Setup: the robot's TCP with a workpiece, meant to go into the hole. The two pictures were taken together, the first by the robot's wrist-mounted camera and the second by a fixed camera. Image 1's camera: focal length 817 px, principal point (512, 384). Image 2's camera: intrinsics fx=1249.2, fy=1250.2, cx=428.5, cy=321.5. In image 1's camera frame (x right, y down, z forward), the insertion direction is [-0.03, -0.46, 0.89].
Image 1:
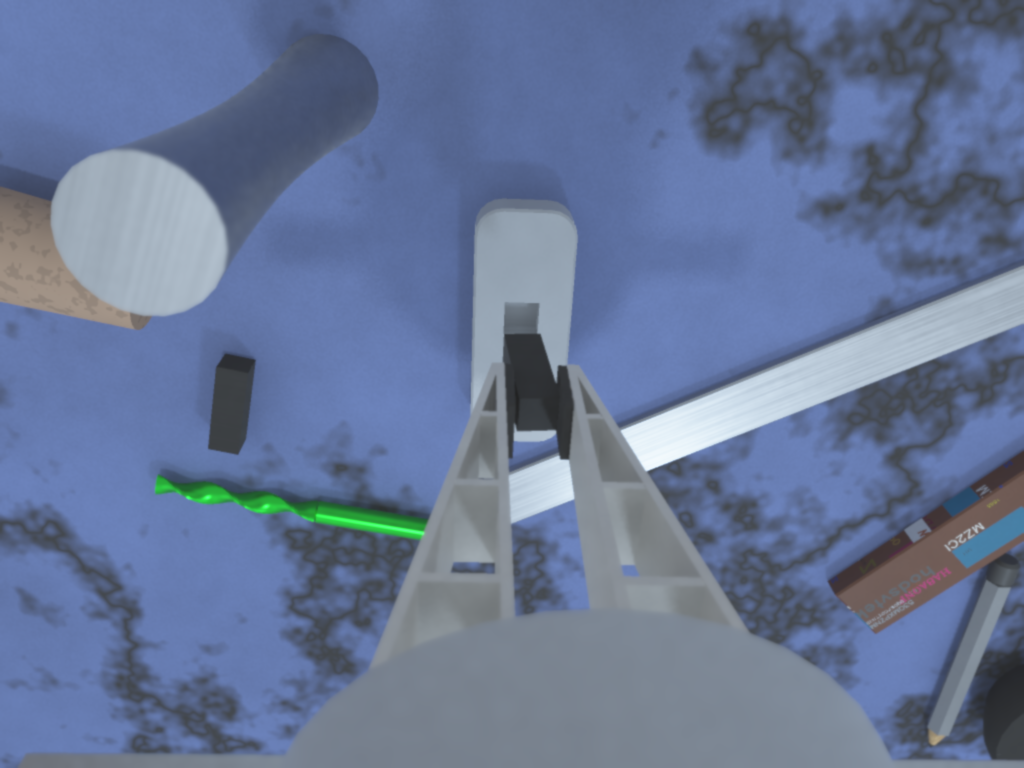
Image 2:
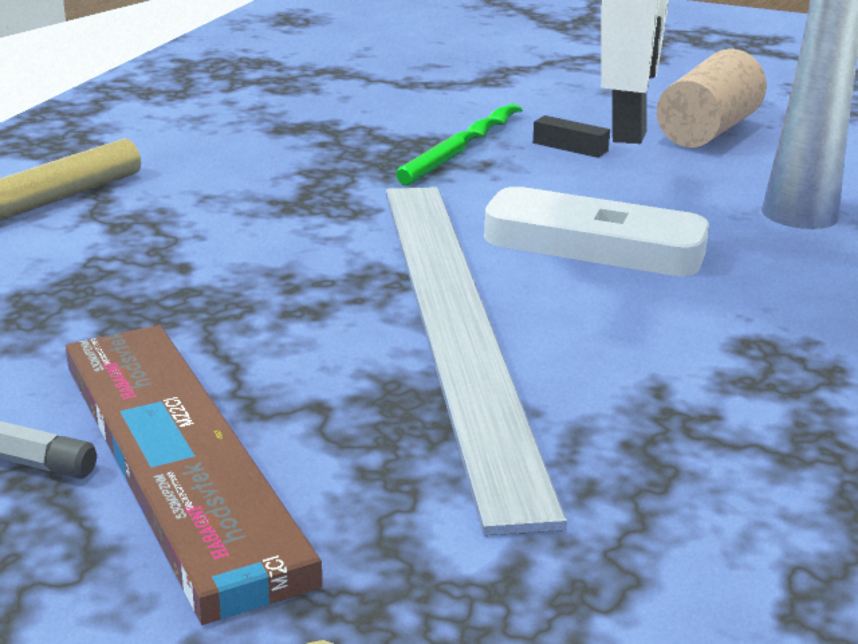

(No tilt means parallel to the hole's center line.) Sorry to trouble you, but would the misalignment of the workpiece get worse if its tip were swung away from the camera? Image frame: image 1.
No

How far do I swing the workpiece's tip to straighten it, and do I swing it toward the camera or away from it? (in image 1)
5.6°, away from the camera

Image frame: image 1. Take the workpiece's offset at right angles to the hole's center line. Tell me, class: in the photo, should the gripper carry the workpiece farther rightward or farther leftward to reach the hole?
It should carry it farther rightward.

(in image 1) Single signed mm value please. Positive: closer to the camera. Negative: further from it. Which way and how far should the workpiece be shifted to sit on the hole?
-2.9

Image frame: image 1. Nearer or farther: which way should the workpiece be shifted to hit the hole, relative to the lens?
Farther

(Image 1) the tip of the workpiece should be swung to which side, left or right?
right

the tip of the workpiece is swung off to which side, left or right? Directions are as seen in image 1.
left

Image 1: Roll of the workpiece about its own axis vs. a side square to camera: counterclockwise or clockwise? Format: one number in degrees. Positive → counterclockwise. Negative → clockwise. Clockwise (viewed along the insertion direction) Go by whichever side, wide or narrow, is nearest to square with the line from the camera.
-16.0
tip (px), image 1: (521, 349)
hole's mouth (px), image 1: (521, 318)
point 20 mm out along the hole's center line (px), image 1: (524, 352)
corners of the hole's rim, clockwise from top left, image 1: (504, 302), (539, 303), (537, 335), (503, 334)
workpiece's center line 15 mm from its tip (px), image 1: (530, 384)
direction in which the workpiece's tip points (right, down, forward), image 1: [-0.12, -0.53, 0.84]
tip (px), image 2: (629, 137)
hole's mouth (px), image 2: (611, 216)
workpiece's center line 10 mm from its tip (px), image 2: (629, 104)
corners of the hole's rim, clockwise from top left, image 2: (599, 208), (628, 213), (622, 224), (593, 219)
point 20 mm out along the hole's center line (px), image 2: (617, 152)
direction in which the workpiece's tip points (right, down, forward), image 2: [0.09, 0.84, 0.53]
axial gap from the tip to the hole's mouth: 24.5 mm
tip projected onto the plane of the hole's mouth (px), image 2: (621, 216)
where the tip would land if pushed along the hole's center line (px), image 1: (517, 308)
